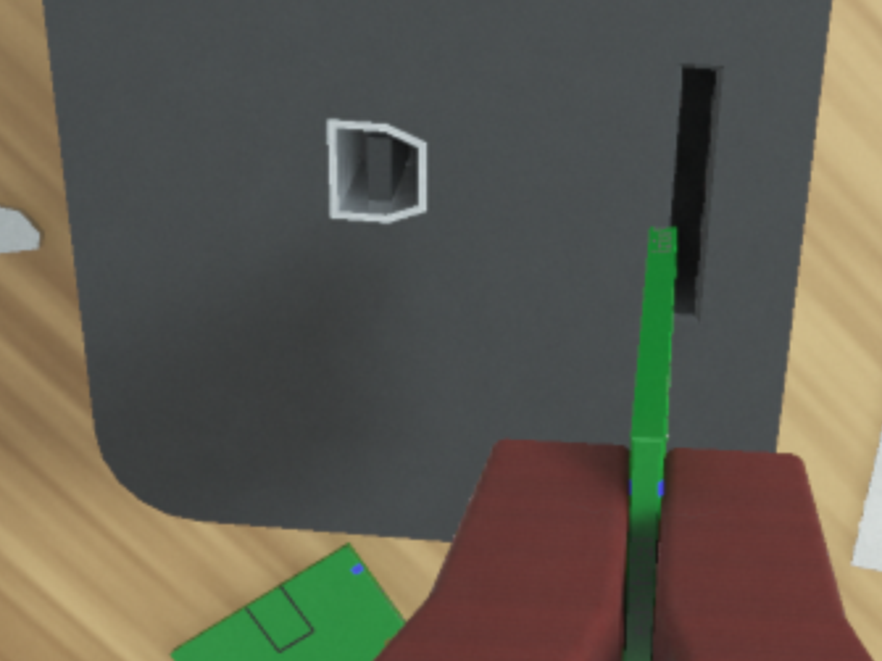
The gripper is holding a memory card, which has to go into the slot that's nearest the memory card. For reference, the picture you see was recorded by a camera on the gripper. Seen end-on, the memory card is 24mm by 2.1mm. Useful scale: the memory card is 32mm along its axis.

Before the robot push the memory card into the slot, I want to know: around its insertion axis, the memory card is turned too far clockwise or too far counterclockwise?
Too far counterclockwise

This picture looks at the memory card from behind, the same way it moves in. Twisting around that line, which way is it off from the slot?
Counterclockwise.

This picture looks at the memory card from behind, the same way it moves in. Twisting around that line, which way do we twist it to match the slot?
Clockwise.

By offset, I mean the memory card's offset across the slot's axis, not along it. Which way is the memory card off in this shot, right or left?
It's off to the left.

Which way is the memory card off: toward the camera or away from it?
Away from the camera, 1 mm.

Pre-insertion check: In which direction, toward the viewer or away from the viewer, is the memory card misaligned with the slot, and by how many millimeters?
Away from the viewer, 1 mm
